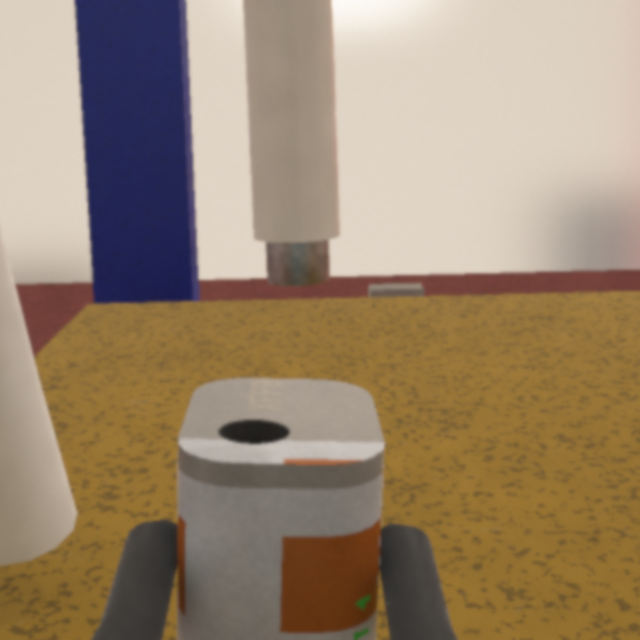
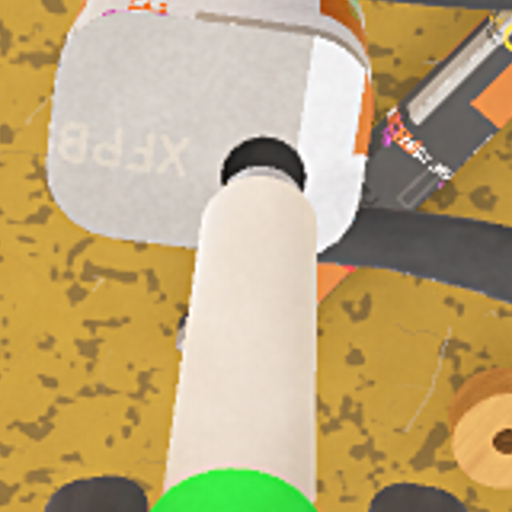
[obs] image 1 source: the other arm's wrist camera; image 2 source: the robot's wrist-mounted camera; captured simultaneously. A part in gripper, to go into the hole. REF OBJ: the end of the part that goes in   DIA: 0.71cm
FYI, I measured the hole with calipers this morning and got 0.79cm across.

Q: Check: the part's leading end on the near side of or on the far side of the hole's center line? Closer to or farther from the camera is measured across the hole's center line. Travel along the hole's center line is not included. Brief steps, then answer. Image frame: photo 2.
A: Photo 2: tip at (261, 202), hole at (263, 176)
Photo 1: tip at (298, 280), hole at (254, 431)
Let g be the gap along the axis, d the offset away from photo 2's camera, and s the offset to the right in photo 2
s ≈ -0.1 mm
In photo 2 it looks 2.2 mm out along the axis: 0.37 g + 0.93 d = 2.2
In photo 1 it looks 16.7 mm out along the axis: 0.94 g - 0.02 d - 0.34 s = 16.7
Solving: g = 17.6 mm, d = -4.6 mm
Final answer: Near side

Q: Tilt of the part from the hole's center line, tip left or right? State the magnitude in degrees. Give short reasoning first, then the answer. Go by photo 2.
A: Tip at (261, 202)
30 mm back along its center line: (246, 390)
If it were straight, that would be at (254, 366)
The difference has a component of 6.8 px left
At about 14.22 px/mm, that's 6.8 / 14.22 = 0.5 mm
Its tail end leans asin(0.5 / 30) = 1° that way, so its tip points right
Final answer: 1° right

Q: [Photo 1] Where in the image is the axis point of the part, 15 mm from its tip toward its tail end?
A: (293, 146)

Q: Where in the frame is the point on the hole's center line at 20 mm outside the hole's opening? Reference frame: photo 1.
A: (257, 259)

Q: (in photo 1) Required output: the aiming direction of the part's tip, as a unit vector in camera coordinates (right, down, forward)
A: [0.04, 0.99, 0.15]

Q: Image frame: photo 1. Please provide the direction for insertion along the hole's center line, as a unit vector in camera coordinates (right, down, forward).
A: [-0.03, 0.99, 0.16]

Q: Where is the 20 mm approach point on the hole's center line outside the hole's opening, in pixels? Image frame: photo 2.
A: (260, 263)

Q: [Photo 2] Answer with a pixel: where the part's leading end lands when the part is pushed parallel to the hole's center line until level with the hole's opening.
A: (264, 131)

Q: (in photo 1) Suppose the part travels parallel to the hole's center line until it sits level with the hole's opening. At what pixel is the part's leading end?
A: (294, 430)
